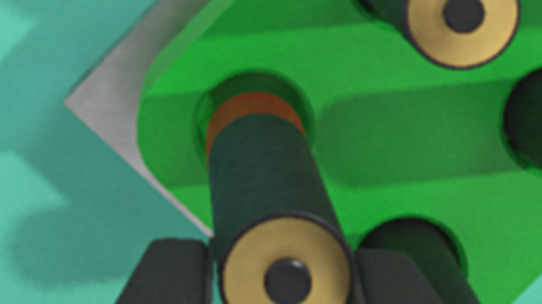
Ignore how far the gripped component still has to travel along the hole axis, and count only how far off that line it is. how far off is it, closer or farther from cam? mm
farther, 1 mm
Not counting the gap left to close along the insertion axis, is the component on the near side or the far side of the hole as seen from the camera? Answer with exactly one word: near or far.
far
